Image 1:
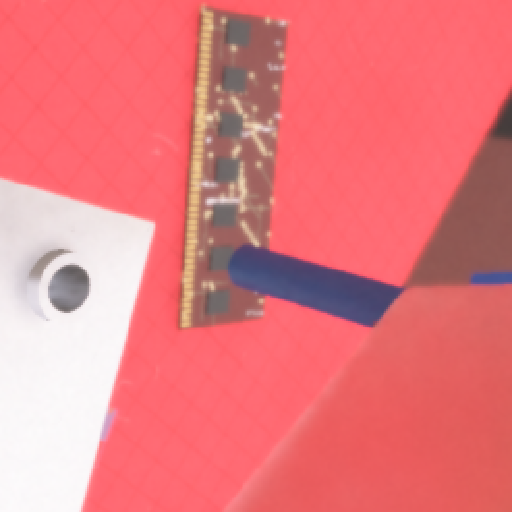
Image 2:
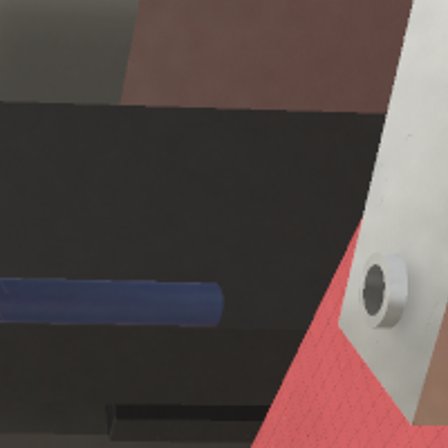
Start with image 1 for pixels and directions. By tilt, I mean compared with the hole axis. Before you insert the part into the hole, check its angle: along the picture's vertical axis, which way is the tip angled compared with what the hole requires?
Up

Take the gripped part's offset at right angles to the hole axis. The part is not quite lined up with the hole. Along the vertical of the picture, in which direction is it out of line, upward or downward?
Upward

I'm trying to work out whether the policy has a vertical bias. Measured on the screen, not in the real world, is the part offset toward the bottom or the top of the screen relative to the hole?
Top

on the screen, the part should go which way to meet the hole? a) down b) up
a

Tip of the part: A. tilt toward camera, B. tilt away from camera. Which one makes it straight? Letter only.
A

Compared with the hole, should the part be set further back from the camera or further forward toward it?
Further forward

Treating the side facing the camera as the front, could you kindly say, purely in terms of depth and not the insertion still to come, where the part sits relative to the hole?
Behind it
